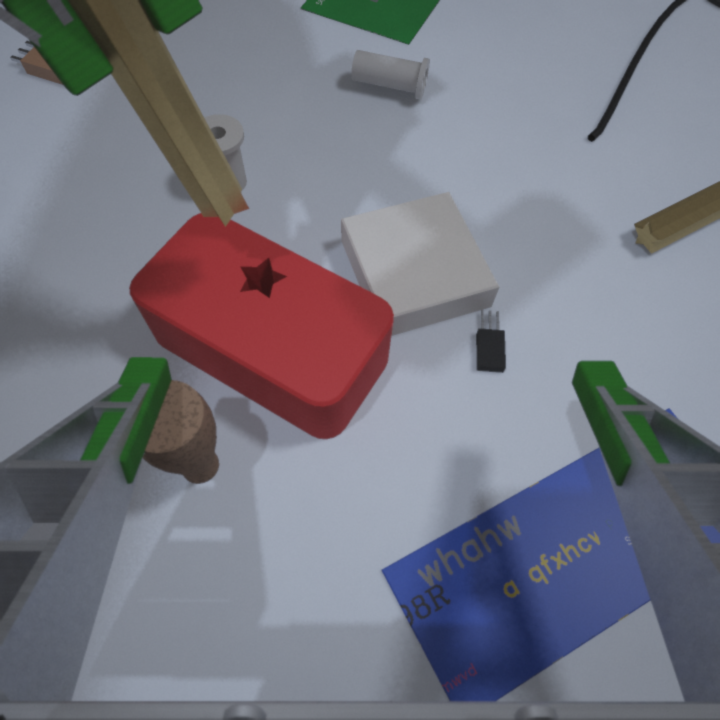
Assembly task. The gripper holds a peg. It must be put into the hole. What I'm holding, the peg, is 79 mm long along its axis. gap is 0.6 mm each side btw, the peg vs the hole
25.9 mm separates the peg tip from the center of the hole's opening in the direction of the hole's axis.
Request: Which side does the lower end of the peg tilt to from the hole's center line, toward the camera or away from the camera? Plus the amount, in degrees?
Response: Toward, 4°
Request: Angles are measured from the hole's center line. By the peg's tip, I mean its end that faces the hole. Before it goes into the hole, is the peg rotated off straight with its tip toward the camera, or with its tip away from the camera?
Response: It's rotated with its tip toward the camera.
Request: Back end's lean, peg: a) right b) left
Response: b
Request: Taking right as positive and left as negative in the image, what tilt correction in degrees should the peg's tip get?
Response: -12°
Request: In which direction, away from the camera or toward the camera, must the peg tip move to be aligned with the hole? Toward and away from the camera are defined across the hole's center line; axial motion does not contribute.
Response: Toward
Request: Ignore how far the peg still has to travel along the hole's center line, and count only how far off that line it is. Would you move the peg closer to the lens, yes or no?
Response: Yes
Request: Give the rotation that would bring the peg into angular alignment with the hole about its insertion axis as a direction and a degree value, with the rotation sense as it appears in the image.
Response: anticlockwise 20 deg
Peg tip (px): [227, 208]
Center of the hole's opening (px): [261, 277]
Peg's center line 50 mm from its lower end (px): [120, 24]
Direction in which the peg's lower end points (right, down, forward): [0.20, 0.45, 0.87]
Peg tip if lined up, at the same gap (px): [248, 218]
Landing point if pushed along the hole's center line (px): [243, 268]
